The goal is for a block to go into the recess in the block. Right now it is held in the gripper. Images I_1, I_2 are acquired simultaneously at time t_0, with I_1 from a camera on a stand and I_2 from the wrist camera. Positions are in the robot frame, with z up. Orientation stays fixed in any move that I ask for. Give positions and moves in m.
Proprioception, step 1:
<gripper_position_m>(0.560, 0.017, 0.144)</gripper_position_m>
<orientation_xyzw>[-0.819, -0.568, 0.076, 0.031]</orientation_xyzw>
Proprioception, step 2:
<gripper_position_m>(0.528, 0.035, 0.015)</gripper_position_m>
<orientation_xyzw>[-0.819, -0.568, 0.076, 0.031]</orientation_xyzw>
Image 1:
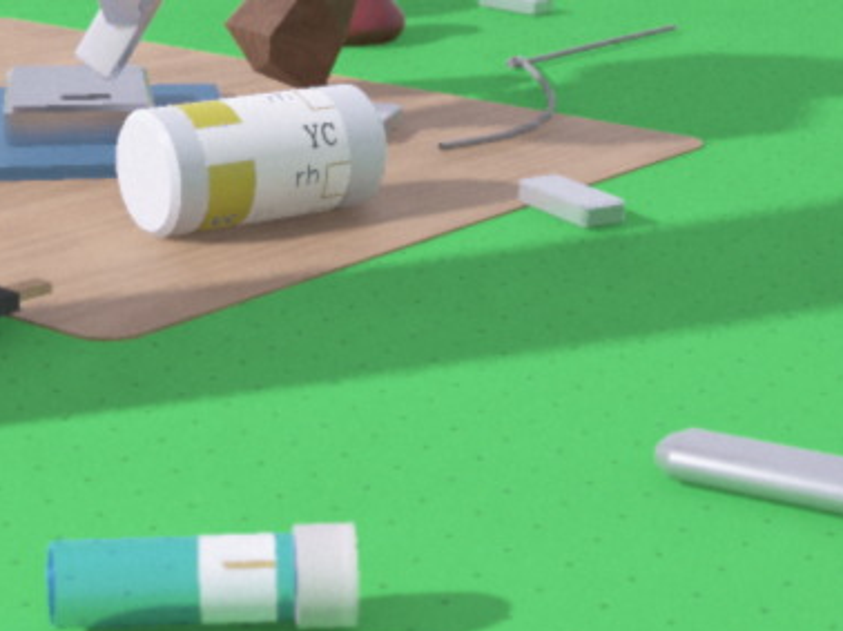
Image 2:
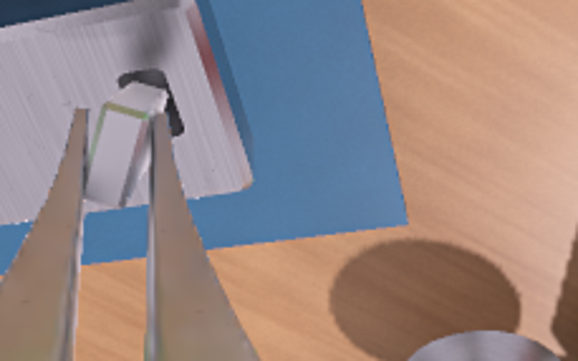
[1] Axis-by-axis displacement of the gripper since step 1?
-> (-0.032, 0.018, -0.129)

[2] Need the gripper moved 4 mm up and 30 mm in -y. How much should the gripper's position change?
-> (0.000, -0.030, 0.004)

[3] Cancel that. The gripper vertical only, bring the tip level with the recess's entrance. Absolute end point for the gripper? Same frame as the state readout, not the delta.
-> (0.528, 0.035, 0.006)
